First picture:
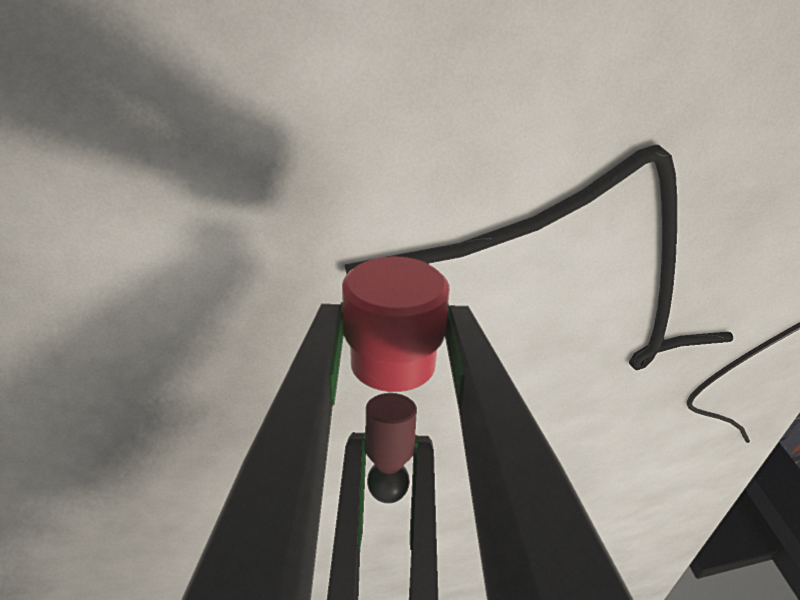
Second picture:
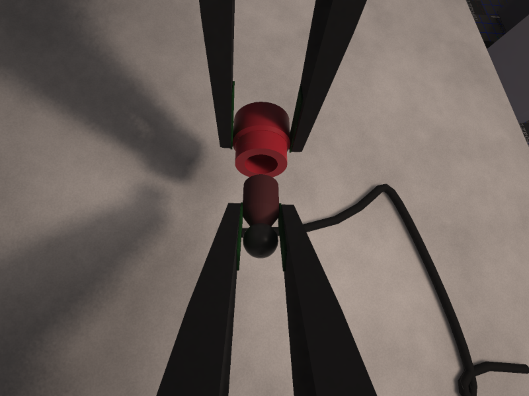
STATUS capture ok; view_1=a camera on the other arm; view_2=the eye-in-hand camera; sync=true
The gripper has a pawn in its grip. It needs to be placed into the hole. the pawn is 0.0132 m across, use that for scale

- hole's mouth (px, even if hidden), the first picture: (393, 362)
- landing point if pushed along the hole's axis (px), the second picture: (261, 159)
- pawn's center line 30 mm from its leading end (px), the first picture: (387, 495)
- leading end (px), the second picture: (261, 185)
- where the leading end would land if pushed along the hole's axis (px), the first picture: (392, 370)
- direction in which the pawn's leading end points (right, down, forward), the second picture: [0.01, -0.77, 0.64]
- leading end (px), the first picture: (391, 406)
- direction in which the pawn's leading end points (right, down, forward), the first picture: [0.03, -0.91, -0.41]
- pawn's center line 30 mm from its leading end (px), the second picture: (260, 254)
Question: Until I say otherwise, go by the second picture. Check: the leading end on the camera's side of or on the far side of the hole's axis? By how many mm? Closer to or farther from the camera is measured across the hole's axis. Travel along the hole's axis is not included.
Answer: camera's side, 3.2 mm
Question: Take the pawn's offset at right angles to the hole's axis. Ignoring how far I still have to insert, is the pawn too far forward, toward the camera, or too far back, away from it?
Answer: It's too far forward.
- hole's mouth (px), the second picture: (261, 164)
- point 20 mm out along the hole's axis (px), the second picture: (260, 208)
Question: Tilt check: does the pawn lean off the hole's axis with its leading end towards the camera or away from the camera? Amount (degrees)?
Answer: away, 10 degrees
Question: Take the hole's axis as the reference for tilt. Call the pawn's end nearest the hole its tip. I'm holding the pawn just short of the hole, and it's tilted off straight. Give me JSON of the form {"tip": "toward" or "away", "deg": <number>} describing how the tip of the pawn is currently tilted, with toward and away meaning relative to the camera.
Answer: {"tip": "away", "deg": 10}
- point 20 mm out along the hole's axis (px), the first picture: (391, 418)
